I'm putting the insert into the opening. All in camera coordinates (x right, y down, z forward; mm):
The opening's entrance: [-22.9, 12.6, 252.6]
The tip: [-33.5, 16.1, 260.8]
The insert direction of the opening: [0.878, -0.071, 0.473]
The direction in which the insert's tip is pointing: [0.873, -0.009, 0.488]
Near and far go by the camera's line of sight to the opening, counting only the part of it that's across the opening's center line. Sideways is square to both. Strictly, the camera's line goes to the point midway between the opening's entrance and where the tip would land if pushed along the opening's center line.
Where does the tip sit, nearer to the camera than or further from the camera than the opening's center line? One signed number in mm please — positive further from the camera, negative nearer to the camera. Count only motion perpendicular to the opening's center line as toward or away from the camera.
+12.5
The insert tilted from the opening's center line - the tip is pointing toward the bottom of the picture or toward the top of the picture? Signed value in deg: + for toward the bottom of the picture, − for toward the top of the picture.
+3
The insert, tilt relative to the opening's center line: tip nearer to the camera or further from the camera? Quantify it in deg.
further, 1°
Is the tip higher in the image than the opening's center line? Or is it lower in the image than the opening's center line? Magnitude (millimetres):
lower, 2.0 mm
